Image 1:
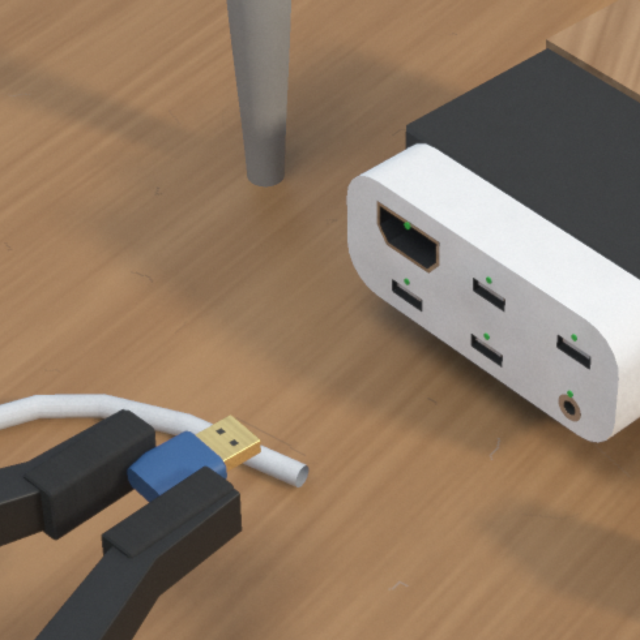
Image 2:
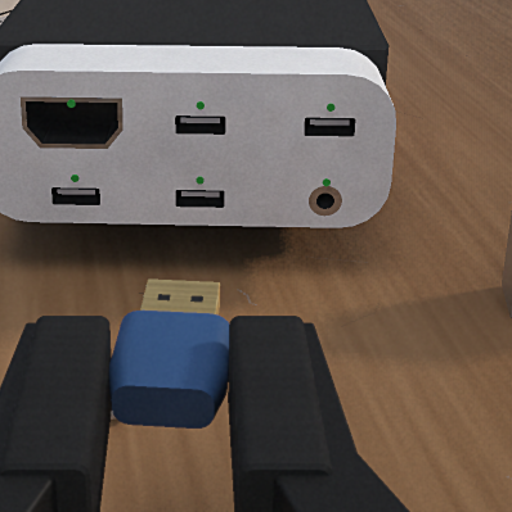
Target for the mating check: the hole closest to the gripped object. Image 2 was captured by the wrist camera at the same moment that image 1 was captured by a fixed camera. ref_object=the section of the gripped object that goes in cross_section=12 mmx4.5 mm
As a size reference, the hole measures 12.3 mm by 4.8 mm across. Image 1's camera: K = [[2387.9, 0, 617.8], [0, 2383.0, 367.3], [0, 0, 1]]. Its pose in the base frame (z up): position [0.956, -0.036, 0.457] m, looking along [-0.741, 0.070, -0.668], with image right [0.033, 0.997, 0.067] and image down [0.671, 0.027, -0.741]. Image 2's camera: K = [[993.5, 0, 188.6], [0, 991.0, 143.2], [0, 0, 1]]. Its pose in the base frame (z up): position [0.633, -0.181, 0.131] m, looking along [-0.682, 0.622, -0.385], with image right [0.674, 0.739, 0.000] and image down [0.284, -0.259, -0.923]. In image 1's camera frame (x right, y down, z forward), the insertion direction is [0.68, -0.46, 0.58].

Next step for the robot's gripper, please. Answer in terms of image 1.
Tilt the gripped object's back end 2° toward the bottom of the picture, pivoting on its leading end. Shift the gripped object 2 mm toward the bottom of the picture and 3 mm further from the camera. Then slide it straight in.
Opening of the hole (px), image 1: [488, 294]
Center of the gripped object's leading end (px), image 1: [246, 433]
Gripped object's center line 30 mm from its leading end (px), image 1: [146, 489]
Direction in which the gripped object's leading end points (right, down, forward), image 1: [0.71, -0.44, 0.55]
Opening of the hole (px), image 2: [200, 125]
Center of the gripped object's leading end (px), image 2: [183, 291]
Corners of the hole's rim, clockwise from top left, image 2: [175, 115], [225, 116], [225, 134], [175, 133]
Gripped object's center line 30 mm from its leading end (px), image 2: [163, 405]
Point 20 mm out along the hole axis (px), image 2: [197, 157]
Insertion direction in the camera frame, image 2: [0.04, -0.38, 0.92]
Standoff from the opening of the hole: 84 mm
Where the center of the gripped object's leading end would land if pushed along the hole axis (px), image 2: [199, 111]
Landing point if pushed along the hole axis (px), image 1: [488, 284]
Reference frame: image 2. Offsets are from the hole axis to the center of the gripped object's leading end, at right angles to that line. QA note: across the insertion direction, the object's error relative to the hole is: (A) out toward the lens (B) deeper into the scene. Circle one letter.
A
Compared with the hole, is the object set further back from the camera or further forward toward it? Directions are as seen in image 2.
Further forward
